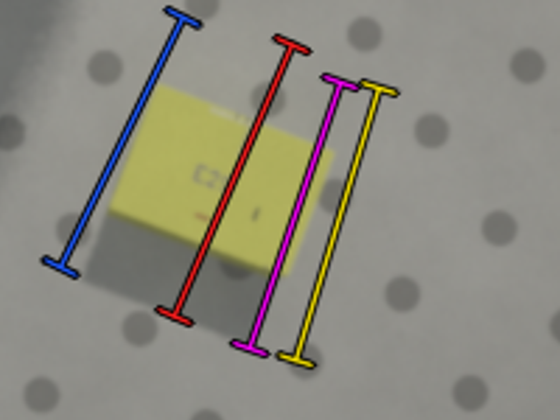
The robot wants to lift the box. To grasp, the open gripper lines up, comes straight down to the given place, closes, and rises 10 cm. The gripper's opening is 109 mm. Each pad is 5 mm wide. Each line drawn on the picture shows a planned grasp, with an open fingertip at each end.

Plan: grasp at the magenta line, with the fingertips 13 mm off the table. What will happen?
It's held firmly, and lifts cleanly.
